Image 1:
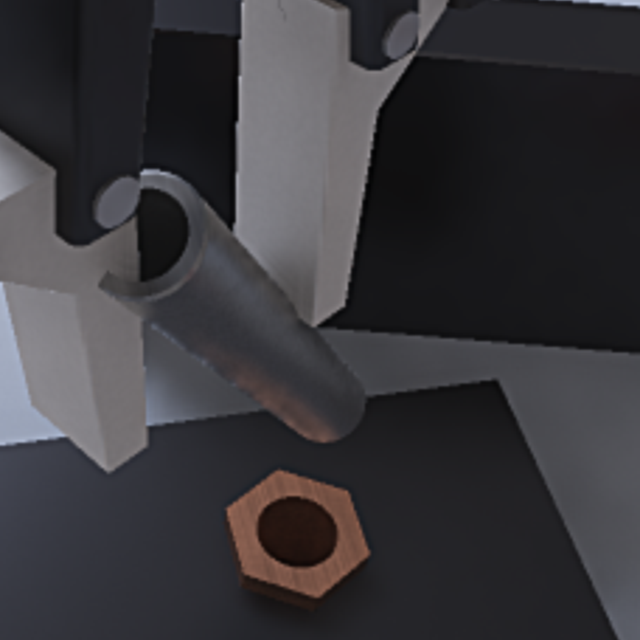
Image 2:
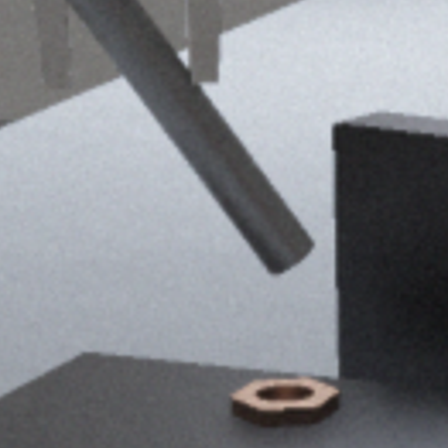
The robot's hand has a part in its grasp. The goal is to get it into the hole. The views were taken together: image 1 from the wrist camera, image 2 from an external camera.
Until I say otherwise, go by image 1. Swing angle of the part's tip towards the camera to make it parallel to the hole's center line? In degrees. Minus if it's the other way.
31
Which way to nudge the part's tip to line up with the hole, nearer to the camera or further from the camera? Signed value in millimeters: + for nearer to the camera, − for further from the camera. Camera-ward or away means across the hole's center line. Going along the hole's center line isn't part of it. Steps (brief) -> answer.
Image 1: tip at (324, 401), hole at (297, 531)
Image 2: tip at (291, 257), hole at (285, 393)
Let g be the gap along the axis, d the offset away from image 1's camera, and s the offset to the right in image 1
s ≈ -1.1 mm
In image 1 it looks 18.9 mm out along the axis: 0.54 g + 0.84 d = 18.9
In image 2 it looks 28.9 mm out along the axis: 0.96 g + 0.17 d - 0.24 s = 28.9
Solving: g = 29.2 mm, d = 3.8 mm
=> 3.8
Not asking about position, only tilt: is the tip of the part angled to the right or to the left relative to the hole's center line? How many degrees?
right, 13°
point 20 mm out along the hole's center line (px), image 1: (316, 460)
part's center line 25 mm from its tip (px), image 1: (286, 366)
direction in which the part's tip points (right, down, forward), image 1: [0.31, 0.23, 0.92]
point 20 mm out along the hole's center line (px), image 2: (282, 303)
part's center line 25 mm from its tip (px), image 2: (224, 166)
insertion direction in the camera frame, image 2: [0.02, 0.95, 0.32]
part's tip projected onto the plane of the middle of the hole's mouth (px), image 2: (296, 388)
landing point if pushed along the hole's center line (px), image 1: (296, 510)
